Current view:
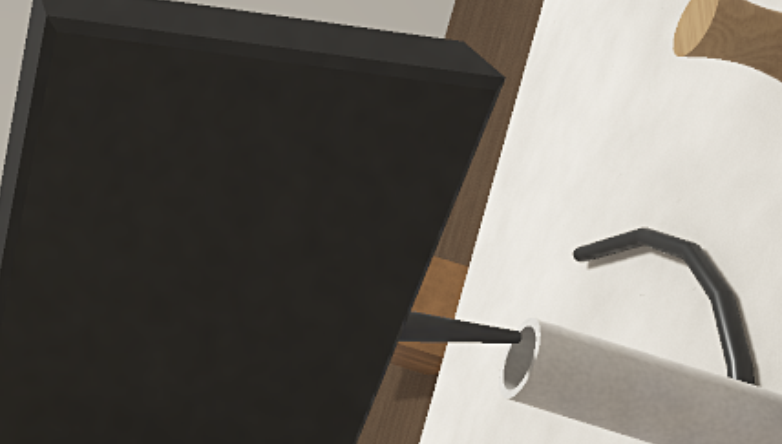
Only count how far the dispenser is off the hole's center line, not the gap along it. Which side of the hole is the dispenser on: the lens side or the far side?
the lens side
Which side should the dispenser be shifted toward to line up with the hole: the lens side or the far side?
the far side
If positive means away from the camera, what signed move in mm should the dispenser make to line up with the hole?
+1.6 mm
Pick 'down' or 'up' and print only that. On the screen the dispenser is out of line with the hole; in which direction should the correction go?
down
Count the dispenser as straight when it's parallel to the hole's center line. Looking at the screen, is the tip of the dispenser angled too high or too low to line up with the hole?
Too high
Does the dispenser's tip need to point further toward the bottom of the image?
Yes
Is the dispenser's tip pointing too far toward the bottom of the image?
No
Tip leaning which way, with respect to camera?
Away from the camera.
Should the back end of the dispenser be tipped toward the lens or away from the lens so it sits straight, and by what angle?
Away from the lens, 13°
